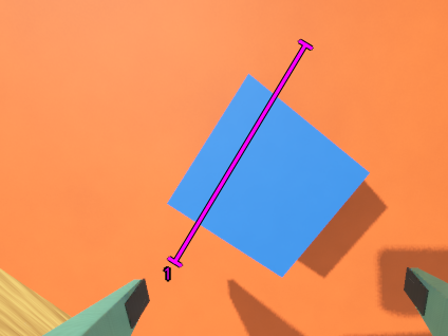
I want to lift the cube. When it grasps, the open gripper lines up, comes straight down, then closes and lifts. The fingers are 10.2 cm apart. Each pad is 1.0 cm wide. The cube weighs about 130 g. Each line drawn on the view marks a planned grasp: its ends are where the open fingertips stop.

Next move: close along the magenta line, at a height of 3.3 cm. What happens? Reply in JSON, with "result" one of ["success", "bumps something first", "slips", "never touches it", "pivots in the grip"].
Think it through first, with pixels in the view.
Open fingertips: (174, 261) and (305, 44)
Way in: clear.
The fingers overlap it by 1.9 cm from their tips.
Width at the pads: 5.1 cm
Once gripped, the pads press on it head-on.
Weight: about 130 g
Center of mass: (267, 174), 1.5 cm horizontally from the middle of where it's gripped
The pads can hold that.
Answer: {"result": "success"}
